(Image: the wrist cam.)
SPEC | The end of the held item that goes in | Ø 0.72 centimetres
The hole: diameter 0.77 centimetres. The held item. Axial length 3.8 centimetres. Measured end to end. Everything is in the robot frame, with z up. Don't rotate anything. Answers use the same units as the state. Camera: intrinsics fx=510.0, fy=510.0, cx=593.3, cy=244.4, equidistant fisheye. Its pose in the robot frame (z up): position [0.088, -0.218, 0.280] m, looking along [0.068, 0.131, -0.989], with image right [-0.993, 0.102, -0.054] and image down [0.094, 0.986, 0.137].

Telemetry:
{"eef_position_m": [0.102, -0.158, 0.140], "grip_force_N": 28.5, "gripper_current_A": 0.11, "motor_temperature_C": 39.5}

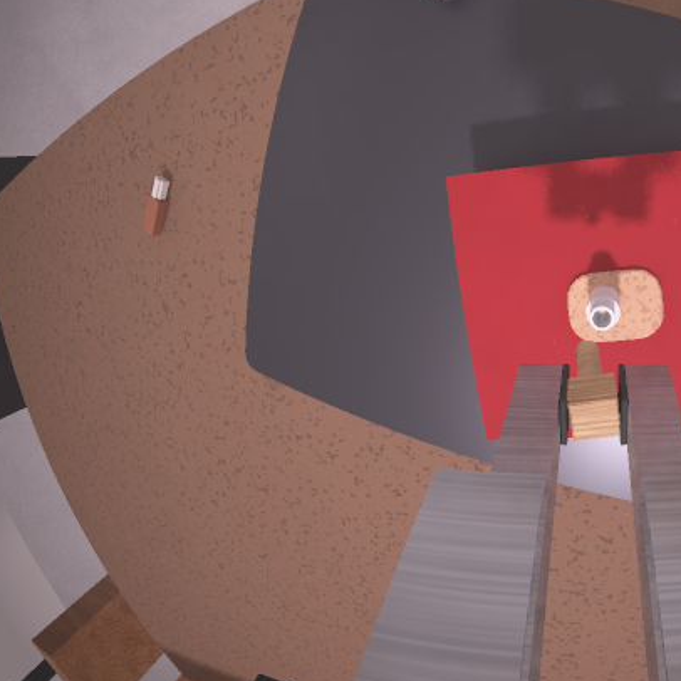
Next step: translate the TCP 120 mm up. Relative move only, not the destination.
[0.000, 0.000, 0.120]
